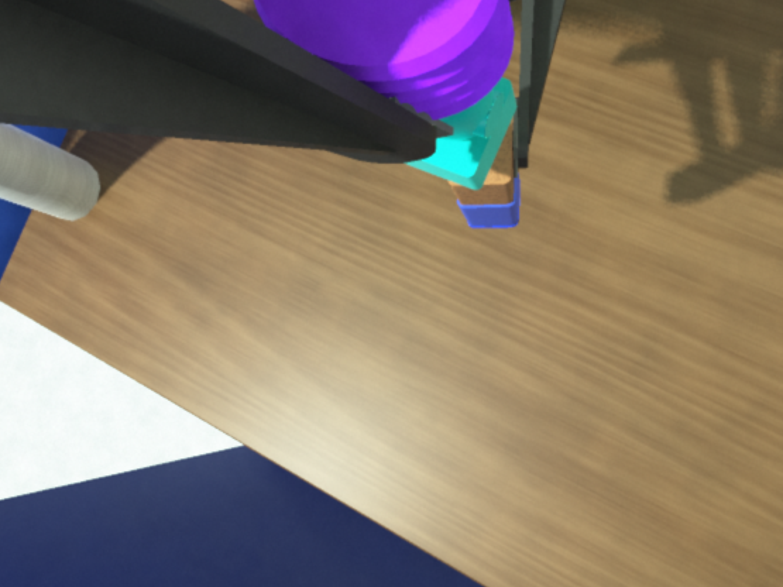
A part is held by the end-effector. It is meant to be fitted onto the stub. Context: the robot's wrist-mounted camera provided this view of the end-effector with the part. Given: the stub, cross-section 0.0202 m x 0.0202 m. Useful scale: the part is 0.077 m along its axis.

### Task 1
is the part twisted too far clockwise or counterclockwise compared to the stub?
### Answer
clockwise
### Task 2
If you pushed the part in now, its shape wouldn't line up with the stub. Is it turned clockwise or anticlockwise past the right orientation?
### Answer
It's turned clockwise past it.
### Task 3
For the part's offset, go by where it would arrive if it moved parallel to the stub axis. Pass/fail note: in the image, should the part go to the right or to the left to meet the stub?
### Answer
To the right
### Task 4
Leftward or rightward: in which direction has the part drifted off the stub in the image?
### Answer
Leftward
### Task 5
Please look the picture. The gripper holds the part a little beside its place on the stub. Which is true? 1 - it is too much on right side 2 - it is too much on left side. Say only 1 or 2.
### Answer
2
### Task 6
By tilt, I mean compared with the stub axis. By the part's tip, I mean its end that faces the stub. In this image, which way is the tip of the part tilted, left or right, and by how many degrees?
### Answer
Right, 3 degrees
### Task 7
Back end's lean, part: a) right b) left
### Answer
b
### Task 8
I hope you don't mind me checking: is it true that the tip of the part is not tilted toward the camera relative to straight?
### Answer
No
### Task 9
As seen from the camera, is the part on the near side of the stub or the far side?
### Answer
near
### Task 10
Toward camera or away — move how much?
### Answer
1.7 mm away from the camera.
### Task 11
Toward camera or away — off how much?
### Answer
1.7 mm toward the camera.
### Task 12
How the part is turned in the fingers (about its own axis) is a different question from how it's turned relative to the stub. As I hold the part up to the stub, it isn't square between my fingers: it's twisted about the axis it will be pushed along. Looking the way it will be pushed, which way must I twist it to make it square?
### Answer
Counterclockwise
